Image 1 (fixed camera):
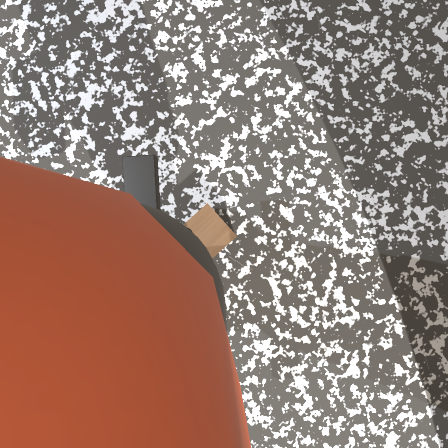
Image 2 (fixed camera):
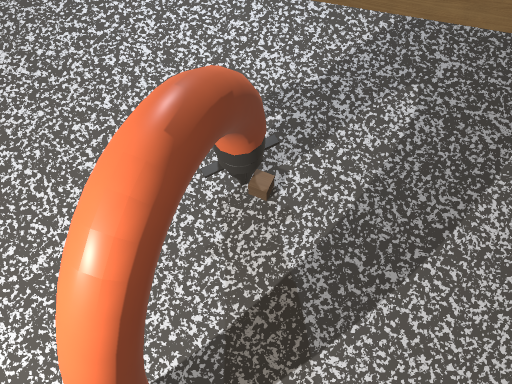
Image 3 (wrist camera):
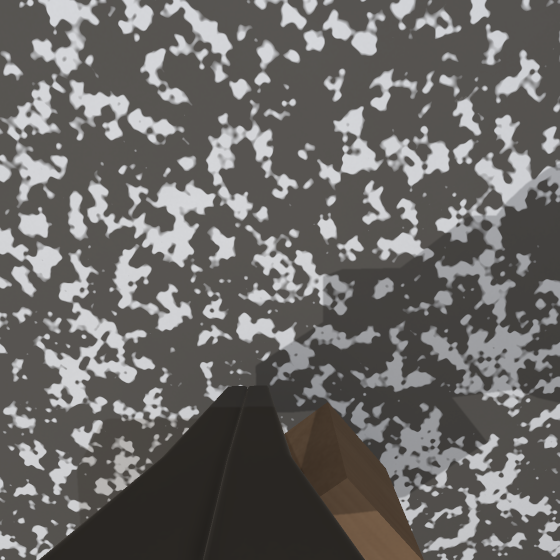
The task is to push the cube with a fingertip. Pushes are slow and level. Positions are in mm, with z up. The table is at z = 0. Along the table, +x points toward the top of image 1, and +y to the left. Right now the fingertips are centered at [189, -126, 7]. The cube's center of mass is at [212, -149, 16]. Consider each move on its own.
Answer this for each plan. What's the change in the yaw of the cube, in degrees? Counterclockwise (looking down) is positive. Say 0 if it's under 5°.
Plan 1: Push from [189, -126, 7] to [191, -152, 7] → 39
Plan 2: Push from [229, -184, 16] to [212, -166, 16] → -29
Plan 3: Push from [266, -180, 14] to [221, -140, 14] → 52
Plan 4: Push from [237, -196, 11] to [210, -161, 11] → -38
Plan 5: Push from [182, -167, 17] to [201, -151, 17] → -33
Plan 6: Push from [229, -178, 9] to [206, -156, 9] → -38
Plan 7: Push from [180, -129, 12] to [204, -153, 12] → 51
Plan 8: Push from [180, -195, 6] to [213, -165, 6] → 36
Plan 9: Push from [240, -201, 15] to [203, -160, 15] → -49
